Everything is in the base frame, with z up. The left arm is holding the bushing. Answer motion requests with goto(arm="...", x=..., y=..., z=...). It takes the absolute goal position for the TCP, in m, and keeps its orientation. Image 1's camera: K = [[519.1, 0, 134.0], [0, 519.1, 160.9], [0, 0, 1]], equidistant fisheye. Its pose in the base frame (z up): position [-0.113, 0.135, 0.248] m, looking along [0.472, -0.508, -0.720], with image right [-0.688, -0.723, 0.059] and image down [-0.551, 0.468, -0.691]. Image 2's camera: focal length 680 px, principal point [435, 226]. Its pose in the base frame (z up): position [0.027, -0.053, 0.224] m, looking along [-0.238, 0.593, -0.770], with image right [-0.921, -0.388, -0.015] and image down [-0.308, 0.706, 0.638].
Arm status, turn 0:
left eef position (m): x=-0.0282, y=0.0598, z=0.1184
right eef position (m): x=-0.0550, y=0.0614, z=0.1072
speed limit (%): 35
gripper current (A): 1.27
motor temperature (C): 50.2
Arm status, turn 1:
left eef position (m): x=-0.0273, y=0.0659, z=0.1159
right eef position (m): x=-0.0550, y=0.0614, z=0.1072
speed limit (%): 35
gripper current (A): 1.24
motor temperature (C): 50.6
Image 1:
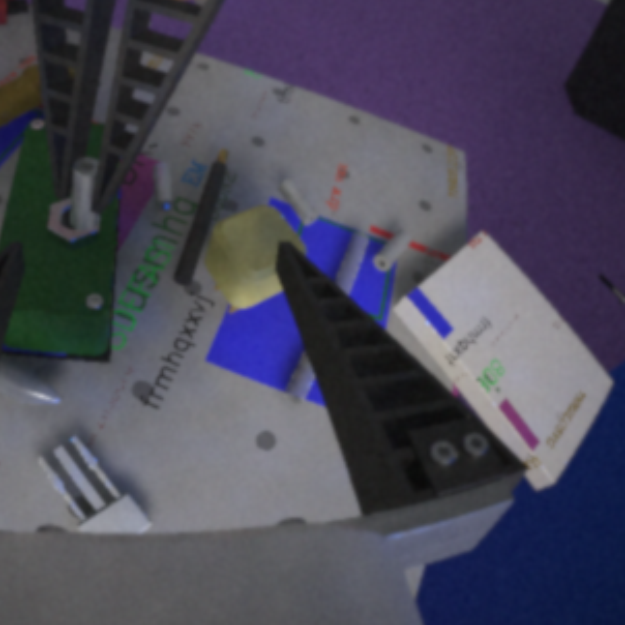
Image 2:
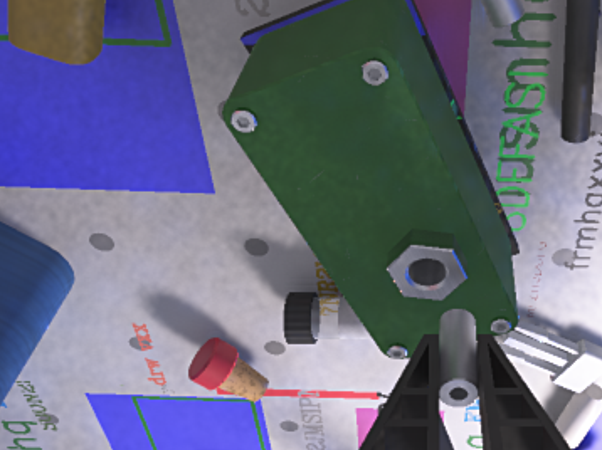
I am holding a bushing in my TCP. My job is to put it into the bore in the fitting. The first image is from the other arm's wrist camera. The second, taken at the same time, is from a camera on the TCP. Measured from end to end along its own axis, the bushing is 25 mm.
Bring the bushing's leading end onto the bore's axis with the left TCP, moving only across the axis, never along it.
goto(arm="left", x=-0.0172, y=0.0625, z=0.1159)

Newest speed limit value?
35%

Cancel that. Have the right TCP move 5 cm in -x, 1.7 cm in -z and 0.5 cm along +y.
goto(arm="right", x=-0.1050, y=0.0664, z=0.0902)
